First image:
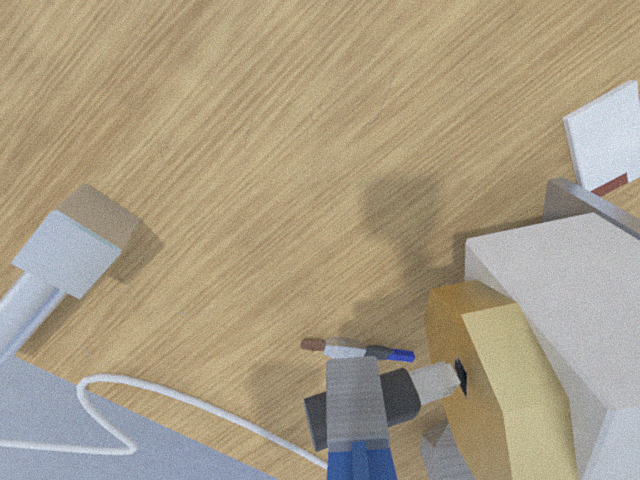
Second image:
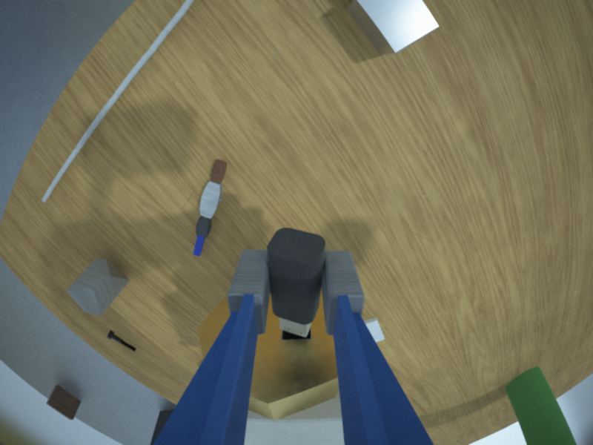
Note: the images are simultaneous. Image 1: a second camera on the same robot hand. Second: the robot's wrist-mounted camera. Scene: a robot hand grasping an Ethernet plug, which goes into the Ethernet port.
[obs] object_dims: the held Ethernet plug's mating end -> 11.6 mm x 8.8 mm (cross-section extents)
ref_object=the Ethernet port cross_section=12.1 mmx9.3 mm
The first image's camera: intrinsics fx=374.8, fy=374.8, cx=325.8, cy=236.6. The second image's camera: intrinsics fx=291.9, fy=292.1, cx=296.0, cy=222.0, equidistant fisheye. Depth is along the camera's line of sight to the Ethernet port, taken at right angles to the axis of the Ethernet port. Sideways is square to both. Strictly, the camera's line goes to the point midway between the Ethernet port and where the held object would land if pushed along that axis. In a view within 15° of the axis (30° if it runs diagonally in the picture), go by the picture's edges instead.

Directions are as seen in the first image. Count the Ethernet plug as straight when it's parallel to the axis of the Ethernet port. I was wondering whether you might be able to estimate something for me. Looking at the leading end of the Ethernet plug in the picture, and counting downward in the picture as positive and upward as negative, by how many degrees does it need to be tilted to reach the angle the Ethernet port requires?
+5°
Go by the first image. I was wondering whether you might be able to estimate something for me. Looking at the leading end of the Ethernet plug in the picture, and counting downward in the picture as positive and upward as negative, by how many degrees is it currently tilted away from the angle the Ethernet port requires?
-5°
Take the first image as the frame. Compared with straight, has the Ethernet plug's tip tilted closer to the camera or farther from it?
Farther from the camera.
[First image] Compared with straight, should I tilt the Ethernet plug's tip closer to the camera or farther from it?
Closer to the camera.
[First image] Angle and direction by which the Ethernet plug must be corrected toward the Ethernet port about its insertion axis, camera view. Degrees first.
20° counterclockwise
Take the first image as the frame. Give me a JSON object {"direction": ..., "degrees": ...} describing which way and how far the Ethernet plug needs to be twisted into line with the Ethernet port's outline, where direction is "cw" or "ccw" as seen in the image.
{"direction": "ccw", "degrees": 20}
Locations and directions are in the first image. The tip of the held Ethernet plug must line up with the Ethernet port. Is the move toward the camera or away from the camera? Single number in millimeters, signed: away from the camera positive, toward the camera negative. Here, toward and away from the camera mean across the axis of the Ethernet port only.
-0.1
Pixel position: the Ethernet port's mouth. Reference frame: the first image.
x=462, y=377
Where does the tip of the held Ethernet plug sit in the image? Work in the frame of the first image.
x=451, y=379
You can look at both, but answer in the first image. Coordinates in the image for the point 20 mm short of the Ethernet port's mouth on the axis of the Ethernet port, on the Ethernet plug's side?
x=402, y=389
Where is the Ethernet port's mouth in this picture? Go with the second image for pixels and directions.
x=296, y=332
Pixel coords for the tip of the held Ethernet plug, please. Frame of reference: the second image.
x=295, y=327
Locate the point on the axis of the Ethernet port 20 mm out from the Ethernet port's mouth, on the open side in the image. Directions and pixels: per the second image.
x=292, y=300
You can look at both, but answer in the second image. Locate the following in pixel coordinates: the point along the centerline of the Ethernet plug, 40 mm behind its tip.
x=296, y=263
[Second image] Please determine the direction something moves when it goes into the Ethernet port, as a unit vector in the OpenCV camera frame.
[0.07, 0.87, 0.49]
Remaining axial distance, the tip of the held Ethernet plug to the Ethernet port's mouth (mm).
3.7 mm
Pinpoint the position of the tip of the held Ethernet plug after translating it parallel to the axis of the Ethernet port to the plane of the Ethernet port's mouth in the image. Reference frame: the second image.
x=296, y=332
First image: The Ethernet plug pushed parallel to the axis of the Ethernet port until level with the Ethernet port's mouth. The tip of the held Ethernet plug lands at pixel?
x=461, y=376
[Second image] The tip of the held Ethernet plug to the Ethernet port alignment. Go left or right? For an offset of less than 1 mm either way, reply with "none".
none
